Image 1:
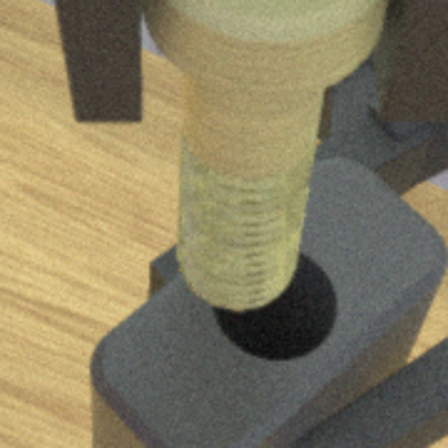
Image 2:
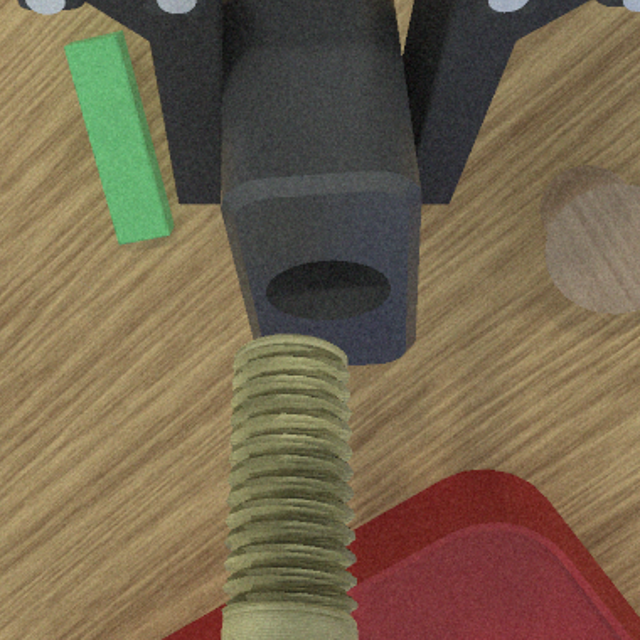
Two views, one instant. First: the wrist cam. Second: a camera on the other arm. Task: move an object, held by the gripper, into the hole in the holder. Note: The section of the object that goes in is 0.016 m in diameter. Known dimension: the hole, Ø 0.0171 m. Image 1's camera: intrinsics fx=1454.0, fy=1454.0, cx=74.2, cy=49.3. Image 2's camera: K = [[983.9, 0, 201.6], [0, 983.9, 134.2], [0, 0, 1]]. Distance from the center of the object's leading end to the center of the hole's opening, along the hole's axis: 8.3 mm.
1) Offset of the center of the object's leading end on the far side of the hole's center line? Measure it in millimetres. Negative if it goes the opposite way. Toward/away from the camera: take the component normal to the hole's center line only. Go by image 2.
2.9
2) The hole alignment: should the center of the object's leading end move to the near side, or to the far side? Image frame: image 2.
Near side
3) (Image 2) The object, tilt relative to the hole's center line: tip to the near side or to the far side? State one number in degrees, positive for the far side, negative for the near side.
0
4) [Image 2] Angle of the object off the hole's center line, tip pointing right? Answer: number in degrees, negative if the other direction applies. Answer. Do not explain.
2
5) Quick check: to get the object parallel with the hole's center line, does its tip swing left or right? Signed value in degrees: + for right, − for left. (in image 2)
-2
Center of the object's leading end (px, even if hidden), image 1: (236, 258)
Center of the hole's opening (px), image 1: (274, 302)
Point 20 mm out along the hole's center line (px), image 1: (288, 235)
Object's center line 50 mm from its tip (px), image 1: (258, 33)
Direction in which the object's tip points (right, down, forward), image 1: [0.04, 0.59, 0.81]
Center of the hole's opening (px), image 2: (328, 291)
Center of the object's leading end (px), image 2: (290, 358)
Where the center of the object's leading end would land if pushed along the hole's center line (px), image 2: (288, 302)
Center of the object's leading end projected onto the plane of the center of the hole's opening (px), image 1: (232, 285)
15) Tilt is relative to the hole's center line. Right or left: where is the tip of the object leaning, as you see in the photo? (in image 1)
right
